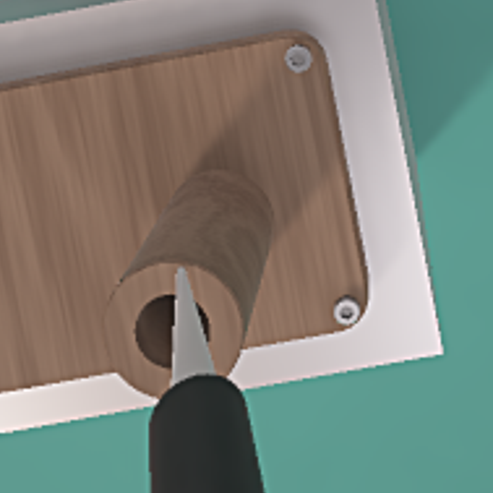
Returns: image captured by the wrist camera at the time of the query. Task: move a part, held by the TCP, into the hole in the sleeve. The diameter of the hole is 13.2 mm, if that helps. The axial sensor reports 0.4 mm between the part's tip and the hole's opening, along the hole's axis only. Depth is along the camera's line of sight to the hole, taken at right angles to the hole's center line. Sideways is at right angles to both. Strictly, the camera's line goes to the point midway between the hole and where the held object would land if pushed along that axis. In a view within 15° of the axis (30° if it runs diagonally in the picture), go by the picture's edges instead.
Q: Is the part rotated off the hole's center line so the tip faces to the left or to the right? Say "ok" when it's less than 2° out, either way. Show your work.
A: Tip at (181, 270)
30 mm back along its center line: (193, 377)
If it were straight, that would be at (127, 380)
The difference has a component of 58.7 px to the right
At about 7.31 px/mm, that's 58.7 / 7.31 = 8.0 mm
Its back end leans asin(8.0 / 30) = 15° that way, so its tip points to the left
Final answer: left

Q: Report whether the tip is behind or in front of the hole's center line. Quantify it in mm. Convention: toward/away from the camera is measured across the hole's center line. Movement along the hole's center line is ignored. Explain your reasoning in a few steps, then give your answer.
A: Tip at (181, 270), hole at (172, 331)
Gap along the axis ≈ 0.4 mm
Pushed straight in, it lands at (181, 269)
Its miss has a component of 59.8 px toward the viewer
Scale that way ≈ 5.66 px/mm
Offset = 59.8 / 5.66 = 10.6 mm
Final answer: in front, 10.6 mm

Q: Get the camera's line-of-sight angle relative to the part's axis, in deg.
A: 27°

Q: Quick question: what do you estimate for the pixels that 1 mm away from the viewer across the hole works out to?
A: 5.6
